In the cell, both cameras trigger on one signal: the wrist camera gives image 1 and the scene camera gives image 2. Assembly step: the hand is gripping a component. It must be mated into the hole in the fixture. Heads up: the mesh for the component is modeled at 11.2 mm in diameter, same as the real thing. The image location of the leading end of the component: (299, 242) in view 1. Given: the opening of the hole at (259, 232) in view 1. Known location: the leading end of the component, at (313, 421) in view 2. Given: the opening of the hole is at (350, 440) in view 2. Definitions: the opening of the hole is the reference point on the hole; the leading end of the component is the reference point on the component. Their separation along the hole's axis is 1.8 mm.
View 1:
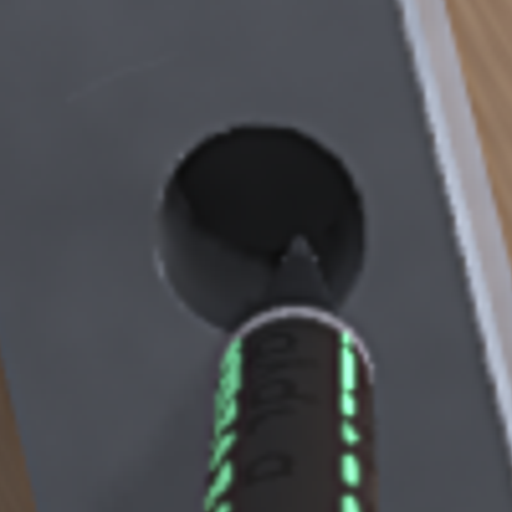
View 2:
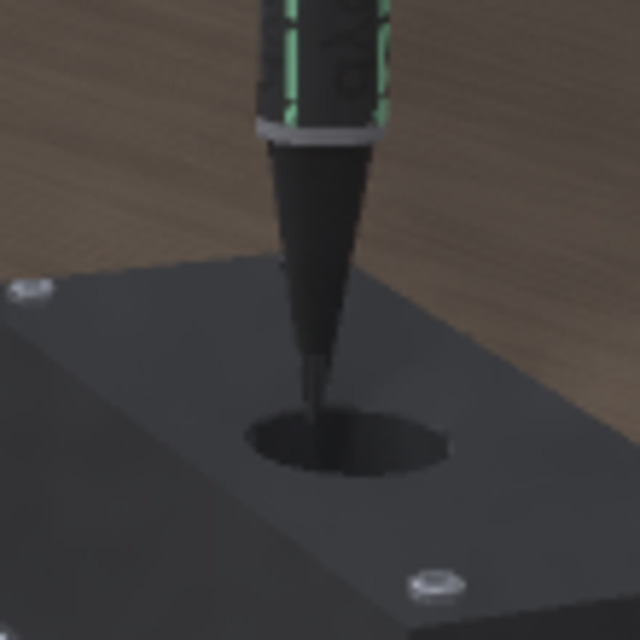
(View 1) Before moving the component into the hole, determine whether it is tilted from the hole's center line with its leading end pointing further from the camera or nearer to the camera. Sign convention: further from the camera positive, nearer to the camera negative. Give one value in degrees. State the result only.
-4
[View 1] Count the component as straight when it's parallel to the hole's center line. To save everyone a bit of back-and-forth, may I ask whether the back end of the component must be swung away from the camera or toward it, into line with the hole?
Toward
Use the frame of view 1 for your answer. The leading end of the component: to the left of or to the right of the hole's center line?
right
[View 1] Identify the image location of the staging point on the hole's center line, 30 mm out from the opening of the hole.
(247, 367)
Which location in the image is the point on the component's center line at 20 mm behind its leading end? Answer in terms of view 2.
(319, 197)
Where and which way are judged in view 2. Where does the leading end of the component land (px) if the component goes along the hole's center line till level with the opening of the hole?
(312, 440)
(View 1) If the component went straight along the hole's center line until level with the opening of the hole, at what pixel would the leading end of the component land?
(299, 236)
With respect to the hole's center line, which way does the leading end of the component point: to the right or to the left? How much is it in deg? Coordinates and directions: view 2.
1° right
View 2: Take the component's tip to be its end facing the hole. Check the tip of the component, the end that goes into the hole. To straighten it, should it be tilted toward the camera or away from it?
Away from it
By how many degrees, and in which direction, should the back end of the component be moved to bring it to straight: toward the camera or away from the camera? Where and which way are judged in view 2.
4°, toward the camera
